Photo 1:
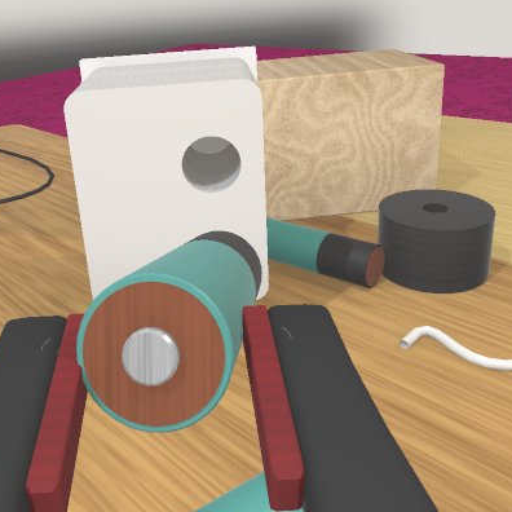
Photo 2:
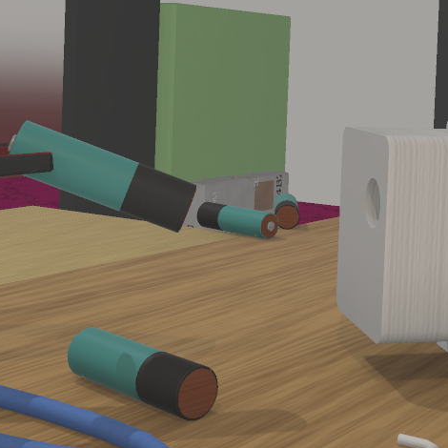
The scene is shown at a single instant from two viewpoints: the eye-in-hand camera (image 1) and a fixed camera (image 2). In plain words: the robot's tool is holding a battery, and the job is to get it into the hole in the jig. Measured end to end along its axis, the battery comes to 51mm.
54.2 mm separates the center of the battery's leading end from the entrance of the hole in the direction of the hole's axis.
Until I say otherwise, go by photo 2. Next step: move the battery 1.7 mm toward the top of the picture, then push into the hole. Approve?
No. Tilt the battery's rear end 21° toward the bottom of the picture and 5° nearer to the camera, pivoting on its tip. Then make that move, and guide it straight in.
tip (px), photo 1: (219, 272)
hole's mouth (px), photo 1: (211, 164)
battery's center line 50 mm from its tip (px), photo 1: (152, 354)
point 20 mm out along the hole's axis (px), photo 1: (213, 192)
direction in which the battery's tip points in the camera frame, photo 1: [0.15, -0.03, 0.99]
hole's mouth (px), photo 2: (372, 203)
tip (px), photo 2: (188, 209)
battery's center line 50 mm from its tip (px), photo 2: (15, 144)
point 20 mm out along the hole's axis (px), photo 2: (306, 203)
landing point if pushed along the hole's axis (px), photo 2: (372, 209)
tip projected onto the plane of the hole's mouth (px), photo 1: (212, 171)
